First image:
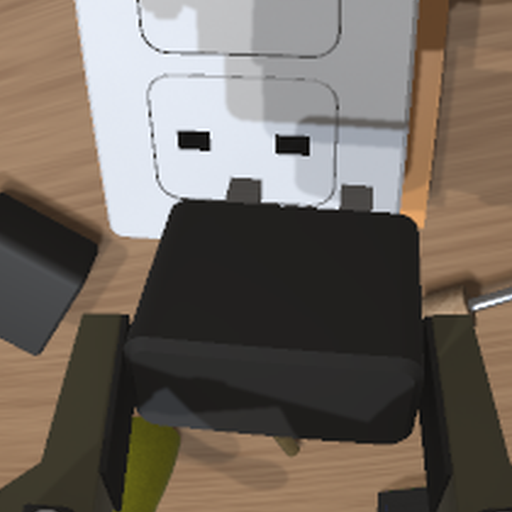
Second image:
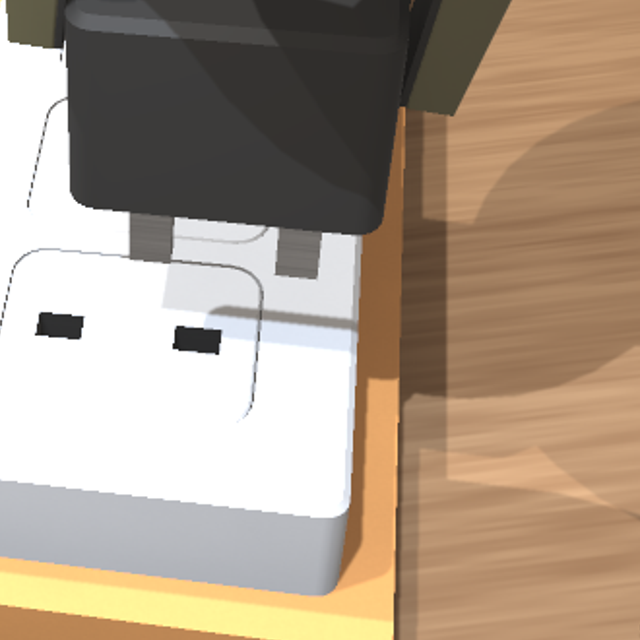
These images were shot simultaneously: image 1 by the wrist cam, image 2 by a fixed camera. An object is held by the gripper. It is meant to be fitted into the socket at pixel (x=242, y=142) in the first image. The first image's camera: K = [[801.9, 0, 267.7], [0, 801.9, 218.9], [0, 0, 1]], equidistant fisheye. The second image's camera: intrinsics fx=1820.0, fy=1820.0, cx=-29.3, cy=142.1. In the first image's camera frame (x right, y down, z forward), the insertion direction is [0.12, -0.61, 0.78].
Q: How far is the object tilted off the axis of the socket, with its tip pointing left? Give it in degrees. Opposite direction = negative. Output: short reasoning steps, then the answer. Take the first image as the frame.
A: Tip at [301, 188]
50 mm back along its center line: [273, 378]
If it were straight, that would be at [273, 378]
The difference has a component of 0.0 px left
At about 6.52 px/mm, that's 0.0 / 6.52 = 0.0 mm
Its back end leans asin(0.0 / 50) = 0° that way
Answer: 0

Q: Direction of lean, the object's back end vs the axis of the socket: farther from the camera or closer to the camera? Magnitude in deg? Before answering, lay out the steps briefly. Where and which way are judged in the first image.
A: Tip at [301, 188]
50 mm back along its center line: [273, 378]
If it were straight, that would be at [273, 378]
The difference has a component of 0.0 px closer to the camera
At about 4.22 px/mm, that's 0.0 / 4.22 = 0.0 mm
Its back end leans asin(0.0 / 50) = 0° that way
Answer: 0 deg

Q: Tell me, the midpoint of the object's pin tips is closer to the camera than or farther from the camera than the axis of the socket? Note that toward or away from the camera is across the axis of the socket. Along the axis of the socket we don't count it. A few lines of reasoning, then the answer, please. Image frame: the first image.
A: The first image: tip at [301, 188], socket at [242, 142]
The second image: tip at [223, 262], socket at [128, 332]
Let g be the gap along the axis, d the offset away from the first image's camera, and s the offset to the right in the first image
s ≈ 13.9 mm
In the first image it looks 5.8 mm out along the axis: 0.55 g + 0.83 d - 0.06 s = 5.8
In the second image it looks 10.8 mm out along the axis: 0.64 g - 0.73 d - 0.23 s = 10.8
Solving: g = 17.6 mm, d = -3.7 mm
Answer: Closer

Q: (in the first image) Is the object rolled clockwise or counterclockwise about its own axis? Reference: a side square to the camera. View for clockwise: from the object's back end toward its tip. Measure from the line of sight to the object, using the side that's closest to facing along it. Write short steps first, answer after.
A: Across its tip, its midline runs from [231, 183] to [372, 193]
Square to the camera, that would run from [231, 178] to [371, 198]
So it's rolled about 5° counterclockwise
Answer: Counterclockwise

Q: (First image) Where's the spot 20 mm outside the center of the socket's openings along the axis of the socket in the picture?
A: [228, 196]

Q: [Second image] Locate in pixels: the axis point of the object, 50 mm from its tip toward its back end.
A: [237, 9]

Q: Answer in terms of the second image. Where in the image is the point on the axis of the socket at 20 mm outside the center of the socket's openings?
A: [128, 247]

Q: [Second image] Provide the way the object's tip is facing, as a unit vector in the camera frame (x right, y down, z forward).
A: [0.06, 0.72, 0.69]

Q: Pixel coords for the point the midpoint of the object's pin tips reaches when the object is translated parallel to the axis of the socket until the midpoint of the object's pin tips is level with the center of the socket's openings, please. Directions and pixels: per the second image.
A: [219, 336]

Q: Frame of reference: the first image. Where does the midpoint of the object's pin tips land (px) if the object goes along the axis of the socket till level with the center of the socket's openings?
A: [308, 141]
